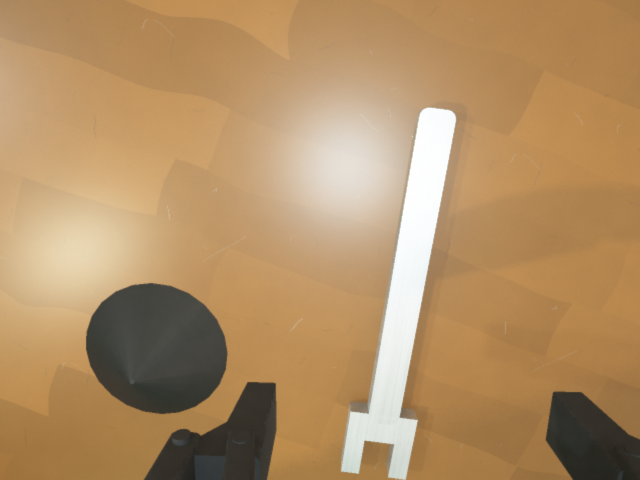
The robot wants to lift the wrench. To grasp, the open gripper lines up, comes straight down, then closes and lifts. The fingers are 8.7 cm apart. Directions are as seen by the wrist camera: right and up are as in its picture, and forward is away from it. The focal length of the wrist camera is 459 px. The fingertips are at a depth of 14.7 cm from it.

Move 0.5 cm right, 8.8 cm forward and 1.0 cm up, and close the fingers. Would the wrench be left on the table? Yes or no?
No
